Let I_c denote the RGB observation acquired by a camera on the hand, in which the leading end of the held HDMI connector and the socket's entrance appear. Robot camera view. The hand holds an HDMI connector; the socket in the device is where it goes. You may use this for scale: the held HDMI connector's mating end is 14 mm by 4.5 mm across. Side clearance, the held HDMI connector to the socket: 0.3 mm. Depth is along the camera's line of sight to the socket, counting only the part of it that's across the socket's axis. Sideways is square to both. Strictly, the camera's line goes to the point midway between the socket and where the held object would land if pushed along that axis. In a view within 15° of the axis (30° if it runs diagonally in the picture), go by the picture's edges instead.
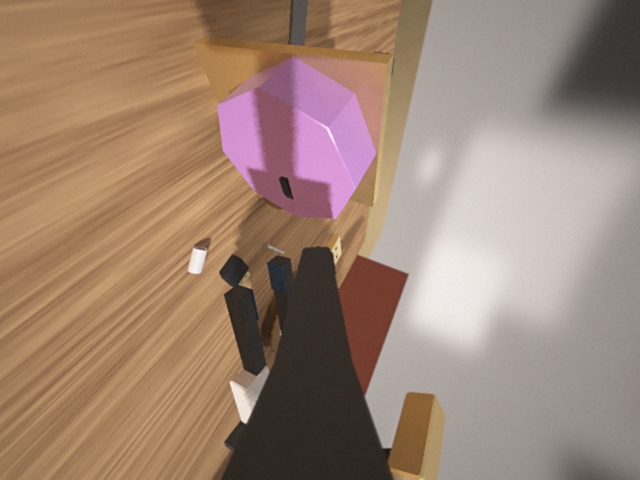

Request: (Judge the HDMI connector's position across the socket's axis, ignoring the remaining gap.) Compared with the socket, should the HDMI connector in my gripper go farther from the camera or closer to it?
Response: It should go farther from the camera.
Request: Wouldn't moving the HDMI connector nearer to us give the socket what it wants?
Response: No
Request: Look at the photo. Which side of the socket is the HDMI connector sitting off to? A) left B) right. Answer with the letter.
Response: B
